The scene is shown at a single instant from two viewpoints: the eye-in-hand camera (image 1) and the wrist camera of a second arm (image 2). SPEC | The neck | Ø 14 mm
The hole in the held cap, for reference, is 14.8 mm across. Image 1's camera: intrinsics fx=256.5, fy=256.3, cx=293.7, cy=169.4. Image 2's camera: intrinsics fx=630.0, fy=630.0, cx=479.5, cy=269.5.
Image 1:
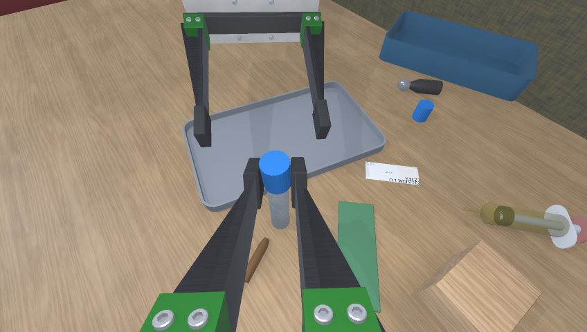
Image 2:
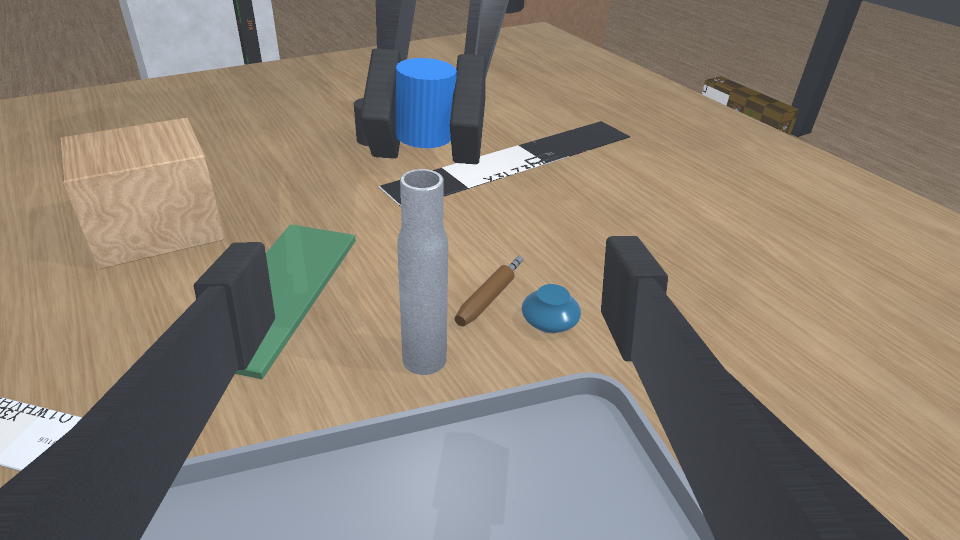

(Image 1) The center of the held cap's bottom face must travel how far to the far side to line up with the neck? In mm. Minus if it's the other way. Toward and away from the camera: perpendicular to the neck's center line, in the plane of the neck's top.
12
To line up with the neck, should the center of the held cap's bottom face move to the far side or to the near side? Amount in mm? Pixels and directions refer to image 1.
far side, 12 mm
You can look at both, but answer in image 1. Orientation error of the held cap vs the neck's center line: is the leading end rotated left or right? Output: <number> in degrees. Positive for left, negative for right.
-3
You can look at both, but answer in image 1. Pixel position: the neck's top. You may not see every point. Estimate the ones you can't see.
(277, 175)
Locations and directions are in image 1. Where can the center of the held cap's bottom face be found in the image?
(277, 182)
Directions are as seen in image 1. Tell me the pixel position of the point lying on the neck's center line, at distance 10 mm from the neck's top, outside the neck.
(276, 167)
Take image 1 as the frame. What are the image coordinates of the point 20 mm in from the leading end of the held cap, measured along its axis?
(274, 164)
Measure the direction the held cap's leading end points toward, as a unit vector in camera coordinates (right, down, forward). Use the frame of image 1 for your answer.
[0.03, 0.56, 0.83]
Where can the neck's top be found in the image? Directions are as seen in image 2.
(421, 179)
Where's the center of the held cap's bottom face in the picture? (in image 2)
(423, 135)
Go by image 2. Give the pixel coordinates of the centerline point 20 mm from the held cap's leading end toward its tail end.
(426, 75)
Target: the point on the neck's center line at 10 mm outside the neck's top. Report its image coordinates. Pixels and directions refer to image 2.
(421, 150)
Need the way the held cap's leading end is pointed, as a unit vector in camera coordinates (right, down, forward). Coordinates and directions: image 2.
[-0.09, 0.79, 0.61]
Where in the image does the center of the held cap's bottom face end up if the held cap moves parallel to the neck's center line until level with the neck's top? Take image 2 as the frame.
(424, 161)
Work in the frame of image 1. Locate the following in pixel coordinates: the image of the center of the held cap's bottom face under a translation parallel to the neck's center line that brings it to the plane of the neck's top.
(278, 189)
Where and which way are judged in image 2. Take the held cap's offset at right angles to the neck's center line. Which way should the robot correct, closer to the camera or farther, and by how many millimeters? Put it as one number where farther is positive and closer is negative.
-12 mm
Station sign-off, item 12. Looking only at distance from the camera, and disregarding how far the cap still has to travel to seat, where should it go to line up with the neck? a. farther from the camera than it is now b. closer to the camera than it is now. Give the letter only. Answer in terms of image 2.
b
